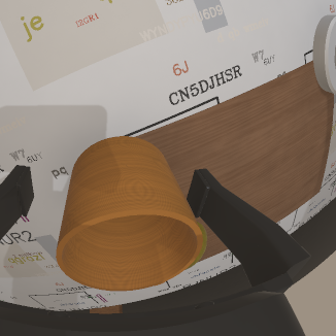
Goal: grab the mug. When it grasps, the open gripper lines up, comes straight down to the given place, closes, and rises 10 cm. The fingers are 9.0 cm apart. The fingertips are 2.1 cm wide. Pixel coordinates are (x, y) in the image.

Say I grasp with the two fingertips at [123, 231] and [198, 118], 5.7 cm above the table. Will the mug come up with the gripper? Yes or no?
Yes
